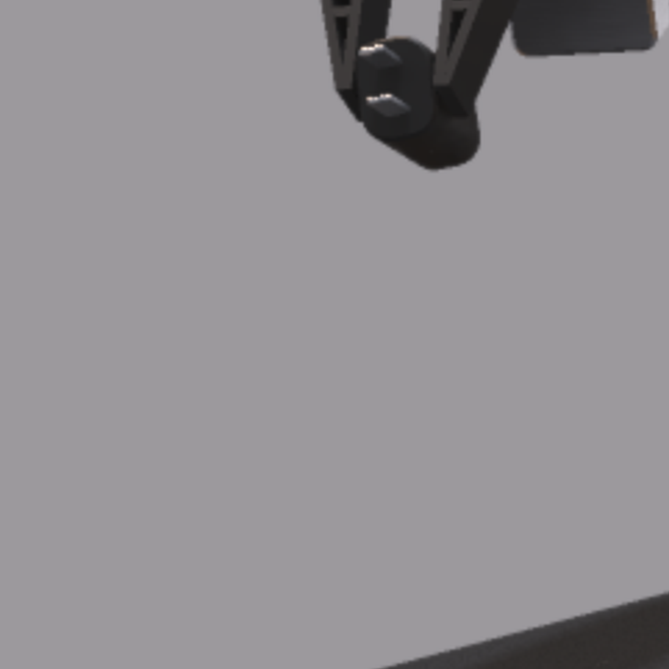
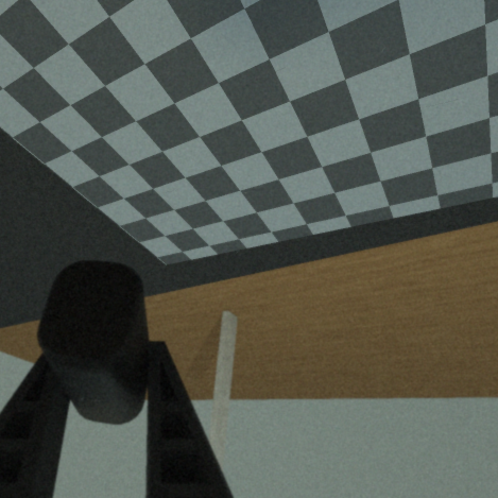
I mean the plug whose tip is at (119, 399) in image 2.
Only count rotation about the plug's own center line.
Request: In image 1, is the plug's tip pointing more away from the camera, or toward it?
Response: Toward
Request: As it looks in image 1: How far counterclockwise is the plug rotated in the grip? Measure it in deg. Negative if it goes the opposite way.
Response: 9.4
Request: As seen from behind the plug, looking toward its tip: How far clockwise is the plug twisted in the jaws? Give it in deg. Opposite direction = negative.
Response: 9.4
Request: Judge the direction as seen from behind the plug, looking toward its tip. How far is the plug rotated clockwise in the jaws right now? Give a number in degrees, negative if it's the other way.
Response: 9.4
